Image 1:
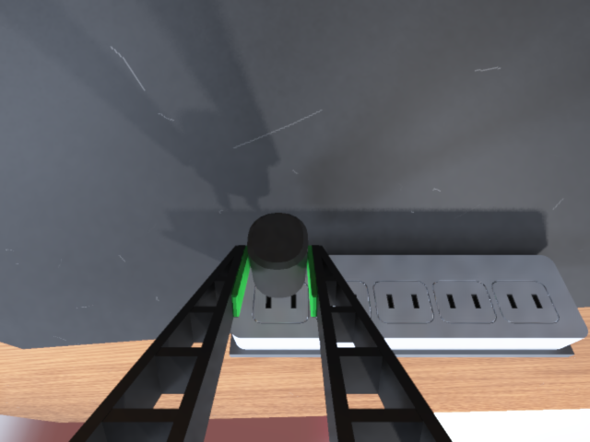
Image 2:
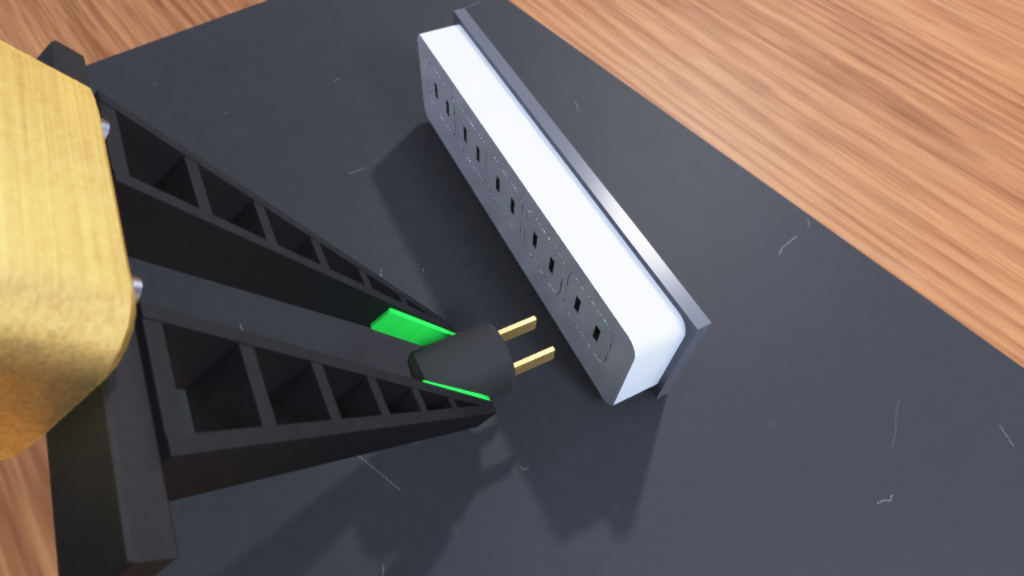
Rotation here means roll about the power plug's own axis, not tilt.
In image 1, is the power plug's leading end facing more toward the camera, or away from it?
Away
